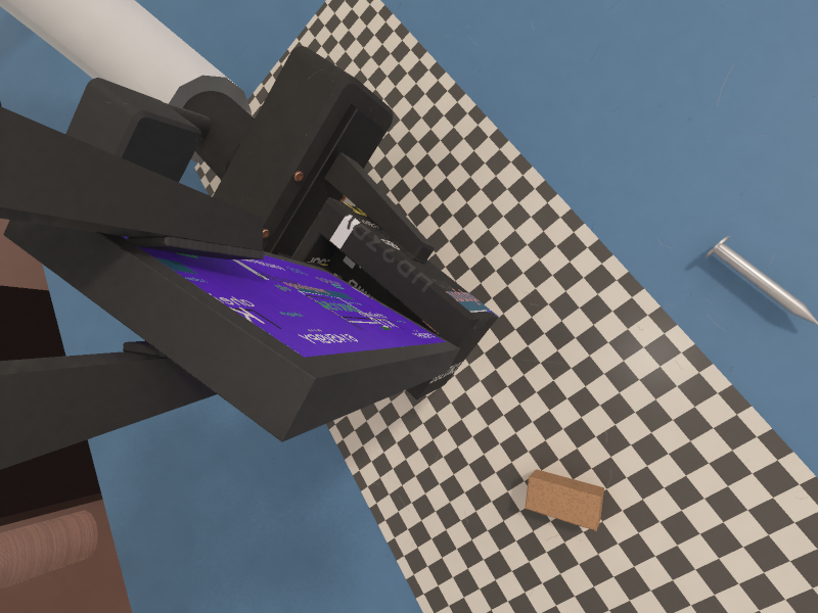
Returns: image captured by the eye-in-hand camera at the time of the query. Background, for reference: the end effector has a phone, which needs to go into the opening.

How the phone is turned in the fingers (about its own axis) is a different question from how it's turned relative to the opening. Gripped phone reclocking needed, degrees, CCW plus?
+25.9°
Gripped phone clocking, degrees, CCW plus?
-25.9°
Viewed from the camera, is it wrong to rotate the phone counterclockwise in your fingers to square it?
No
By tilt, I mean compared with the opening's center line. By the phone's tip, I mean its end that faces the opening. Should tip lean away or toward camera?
toward
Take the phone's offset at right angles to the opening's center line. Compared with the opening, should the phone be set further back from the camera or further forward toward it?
Further back
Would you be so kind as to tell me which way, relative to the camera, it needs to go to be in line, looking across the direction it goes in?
Away from the camera
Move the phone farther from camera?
Yes
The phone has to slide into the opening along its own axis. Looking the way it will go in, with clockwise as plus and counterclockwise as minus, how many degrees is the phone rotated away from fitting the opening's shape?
-9.6°
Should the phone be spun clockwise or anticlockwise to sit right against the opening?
clockwise
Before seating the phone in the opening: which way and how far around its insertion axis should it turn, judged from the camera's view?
clockwise 9.6°
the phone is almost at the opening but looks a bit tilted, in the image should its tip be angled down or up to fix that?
its tip should be angled up.
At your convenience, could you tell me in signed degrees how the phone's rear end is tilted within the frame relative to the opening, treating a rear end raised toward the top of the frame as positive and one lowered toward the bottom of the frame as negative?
+3.4°
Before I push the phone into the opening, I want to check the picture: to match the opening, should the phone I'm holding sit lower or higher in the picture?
higher
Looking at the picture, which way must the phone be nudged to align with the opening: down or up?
Up
